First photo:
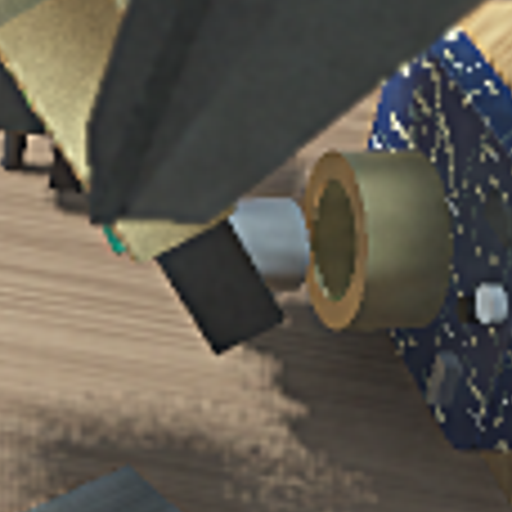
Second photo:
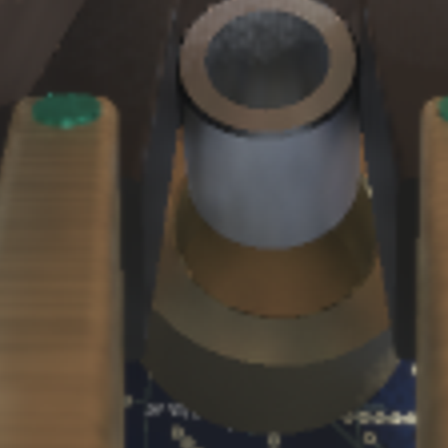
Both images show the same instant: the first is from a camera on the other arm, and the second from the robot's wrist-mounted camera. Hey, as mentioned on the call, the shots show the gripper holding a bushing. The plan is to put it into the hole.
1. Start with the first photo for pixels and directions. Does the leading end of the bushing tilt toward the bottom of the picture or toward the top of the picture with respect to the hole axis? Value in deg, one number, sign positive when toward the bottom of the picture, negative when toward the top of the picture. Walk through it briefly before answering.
Leading end at [288, 244]
10 mm back along its center line: [231, 248]
If it were straight, that would be at [230, 244]
The difference has a component of 3.5 px toward the bottom of the picture
At about 5.99 px/mm, that's 3.5 / 5.99 = 0.6 mm
Its rear end leans asin(0.6 / 10) = 3° that way, so its leading end points toward the top of the picture
Answer: -3
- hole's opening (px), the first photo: [332, 239]
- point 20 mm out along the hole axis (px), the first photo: [216, 240]
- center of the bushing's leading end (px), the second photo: [273, 173]
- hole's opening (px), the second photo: [276, 221]
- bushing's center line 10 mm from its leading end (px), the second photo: [270, 108]
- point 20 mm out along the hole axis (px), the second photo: [291, 97]
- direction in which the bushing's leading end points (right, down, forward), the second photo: [0.03, 0.69, 0.73]
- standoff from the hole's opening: 7.8 mm
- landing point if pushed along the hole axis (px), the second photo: [268, 218]
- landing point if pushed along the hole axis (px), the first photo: [333, 243]
